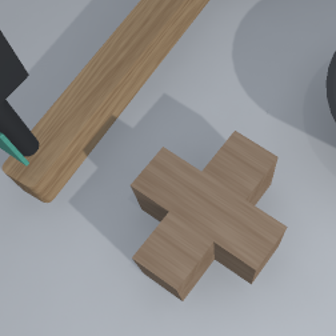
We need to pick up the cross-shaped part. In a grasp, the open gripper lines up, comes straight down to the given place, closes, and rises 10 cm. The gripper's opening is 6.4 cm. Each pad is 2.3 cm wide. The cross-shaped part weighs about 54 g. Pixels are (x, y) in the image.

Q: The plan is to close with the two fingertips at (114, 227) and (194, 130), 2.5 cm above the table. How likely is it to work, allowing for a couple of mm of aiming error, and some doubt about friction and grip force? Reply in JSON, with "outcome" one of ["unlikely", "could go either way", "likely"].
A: {"outcome": "could go either way"}
